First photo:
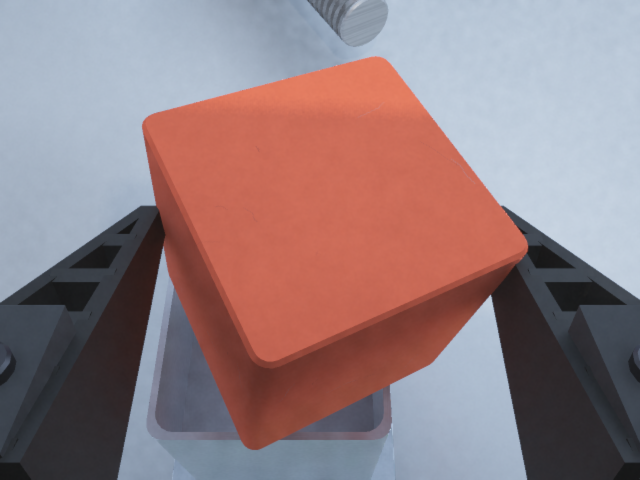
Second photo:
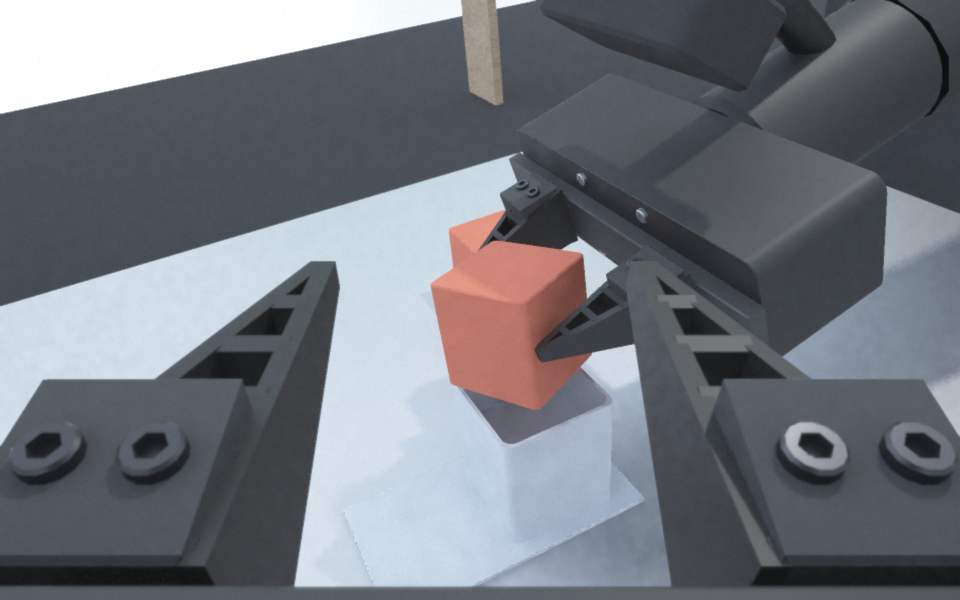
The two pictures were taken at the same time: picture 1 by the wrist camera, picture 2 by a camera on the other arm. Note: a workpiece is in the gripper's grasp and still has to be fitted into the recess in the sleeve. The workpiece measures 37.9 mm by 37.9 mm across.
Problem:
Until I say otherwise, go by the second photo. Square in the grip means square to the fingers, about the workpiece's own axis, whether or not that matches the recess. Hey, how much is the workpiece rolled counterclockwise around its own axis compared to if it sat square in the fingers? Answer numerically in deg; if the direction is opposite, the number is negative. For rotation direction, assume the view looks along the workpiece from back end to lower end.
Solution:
28
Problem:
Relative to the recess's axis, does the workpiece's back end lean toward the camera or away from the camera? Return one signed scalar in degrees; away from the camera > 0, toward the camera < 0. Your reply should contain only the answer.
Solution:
7
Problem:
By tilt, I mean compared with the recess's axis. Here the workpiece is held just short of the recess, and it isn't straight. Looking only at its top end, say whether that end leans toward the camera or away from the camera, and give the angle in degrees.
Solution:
Away from the camera, 7°
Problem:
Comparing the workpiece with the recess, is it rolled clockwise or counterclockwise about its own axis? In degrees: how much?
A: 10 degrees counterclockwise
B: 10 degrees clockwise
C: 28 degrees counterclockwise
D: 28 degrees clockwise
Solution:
C
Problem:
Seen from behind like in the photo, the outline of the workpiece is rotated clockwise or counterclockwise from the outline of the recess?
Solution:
counterclockwise
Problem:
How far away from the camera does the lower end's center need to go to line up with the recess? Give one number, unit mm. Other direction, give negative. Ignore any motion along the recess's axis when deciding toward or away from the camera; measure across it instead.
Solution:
-4.7
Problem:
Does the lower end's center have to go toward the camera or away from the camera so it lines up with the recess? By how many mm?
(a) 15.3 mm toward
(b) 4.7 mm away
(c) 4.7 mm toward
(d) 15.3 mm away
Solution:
c
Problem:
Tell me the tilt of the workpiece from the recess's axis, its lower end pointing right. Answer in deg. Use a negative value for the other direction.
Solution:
4
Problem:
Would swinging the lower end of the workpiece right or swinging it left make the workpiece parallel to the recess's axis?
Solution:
left
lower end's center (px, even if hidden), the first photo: (300, 312)
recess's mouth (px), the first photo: (273, 324)
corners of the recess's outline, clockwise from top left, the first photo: (181, 235), (374, 235), (385, 432), (152, 432)
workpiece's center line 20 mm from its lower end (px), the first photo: (314, 258)
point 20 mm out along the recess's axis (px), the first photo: (265, 274)
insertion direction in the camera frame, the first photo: [0.00, 0.53, 0.85]
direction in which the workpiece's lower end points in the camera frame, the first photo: [-0.14, 0.52, 0.84]
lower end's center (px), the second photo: (521, 368)
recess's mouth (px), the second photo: (529, 388)
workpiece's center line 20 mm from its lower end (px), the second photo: (514, 320)
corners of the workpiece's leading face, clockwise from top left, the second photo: (449, 384), (508, 333), (592, 353), (537, 411)
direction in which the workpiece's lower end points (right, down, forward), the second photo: [0.15, 0.88, 0.46]
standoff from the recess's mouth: 5.5 mm
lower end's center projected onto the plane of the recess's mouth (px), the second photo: (522, 380)
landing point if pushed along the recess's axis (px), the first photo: (301, 324)
